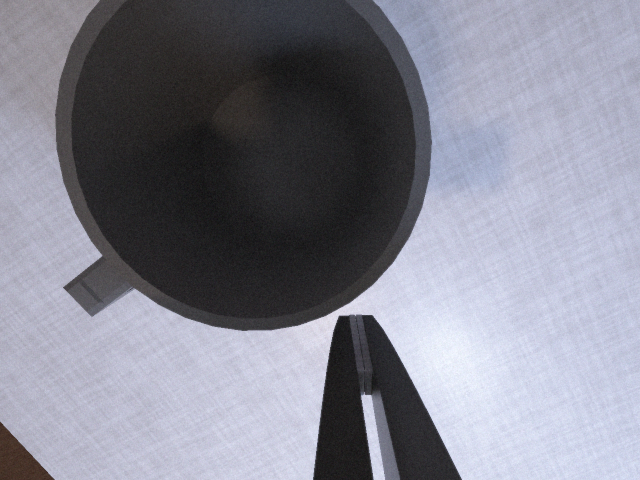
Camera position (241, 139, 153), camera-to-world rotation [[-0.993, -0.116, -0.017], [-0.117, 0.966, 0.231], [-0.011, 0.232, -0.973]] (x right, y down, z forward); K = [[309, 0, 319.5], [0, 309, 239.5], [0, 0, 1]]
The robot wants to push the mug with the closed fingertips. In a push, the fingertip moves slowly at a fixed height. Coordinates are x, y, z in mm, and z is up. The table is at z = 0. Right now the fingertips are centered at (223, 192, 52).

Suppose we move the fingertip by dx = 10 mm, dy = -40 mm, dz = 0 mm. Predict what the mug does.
It slides, and turns counterclockwise by about 15° (seen from above).
